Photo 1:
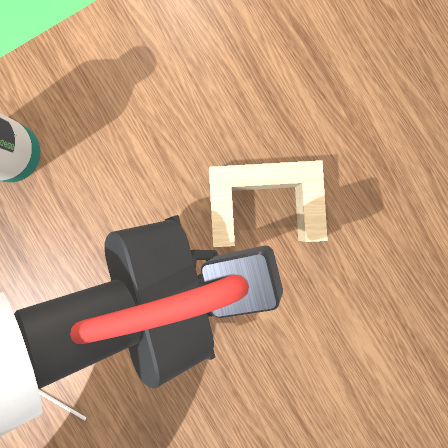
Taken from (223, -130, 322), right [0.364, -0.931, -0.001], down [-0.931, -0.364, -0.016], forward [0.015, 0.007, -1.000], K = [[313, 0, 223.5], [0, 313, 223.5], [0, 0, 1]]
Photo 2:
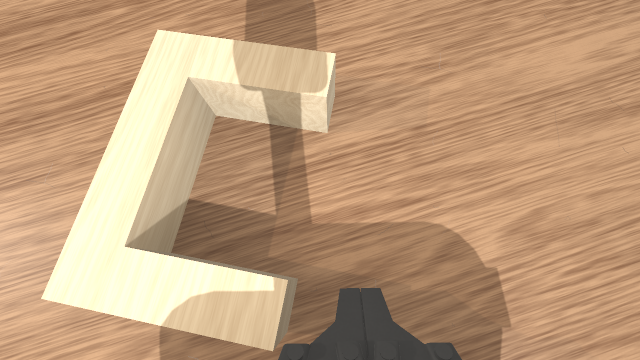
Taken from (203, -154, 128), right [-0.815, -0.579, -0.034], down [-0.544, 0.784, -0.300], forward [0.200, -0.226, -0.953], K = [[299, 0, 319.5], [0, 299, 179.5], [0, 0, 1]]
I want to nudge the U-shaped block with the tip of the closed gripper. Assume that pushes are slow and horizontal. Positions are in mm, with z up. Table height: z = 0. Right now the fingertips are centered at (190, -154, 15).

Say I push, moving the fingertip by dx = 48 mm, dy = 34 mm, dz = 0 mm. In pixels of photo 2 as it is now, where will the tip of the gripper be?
(193, 297)

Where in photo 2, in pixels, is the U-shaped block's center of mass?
(200, 171)

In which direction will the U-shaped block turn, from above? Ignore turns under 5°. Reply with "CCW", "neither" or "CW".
CW

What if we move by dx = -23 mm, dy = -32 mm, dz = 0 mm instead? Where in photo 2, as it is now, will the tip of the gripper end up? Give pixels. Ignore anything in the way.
(462, 258)
